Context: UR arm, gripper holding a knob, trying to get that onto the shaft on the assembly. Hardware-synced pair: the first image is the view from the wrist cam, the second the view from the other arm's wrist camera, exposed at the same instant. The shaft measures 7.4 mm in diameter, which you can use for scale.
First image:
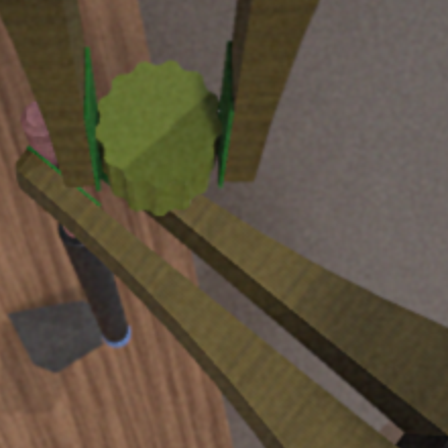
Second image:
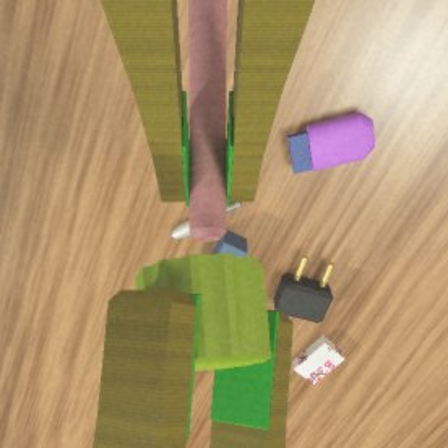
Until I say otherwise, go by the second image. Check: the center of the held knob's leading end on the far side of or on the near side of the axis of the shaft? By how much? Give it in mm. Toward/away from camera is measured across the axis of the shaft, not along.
27.9 mm to the near side

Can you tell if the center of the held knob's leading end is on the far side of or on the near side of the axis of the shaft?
near side

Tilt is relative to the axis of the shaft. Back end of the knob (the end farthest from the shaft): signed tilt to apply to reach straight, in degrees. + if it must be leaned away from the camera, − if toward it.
6°

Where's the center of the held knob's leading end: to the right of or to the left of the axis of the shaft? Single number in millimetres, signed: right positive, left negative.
-1.4

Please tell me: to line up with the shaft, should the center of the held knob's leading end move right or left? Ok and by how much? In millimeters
1.4 mm right

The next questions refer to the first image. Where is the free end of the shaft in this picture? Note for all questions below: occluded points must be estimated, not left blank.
(38, 114)

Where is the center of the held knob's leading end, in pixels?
(158, 159)

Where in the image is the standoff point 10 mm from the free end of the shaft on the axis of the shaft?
(26, 81)

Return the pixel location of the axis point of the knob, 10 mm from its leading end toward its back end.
(158, 133)

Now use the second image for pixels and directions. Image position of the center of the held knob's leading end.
(199, 272)

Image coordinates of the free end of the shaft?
(207, 238)

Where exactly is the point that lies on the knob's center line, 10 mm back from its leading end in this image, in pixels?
(204, 340)

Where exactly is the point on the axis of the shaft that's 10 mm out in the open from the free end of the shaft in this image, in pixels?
(207, 290)

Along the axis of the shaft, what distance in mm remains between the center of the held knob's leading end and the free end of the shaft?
11.2 mm

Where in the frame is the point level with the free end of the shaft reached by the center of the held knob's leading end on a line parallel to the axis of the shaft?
(199, 195)

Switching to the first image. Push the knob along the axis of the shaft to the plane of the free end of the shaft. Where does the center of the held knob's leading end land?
(160, 191)
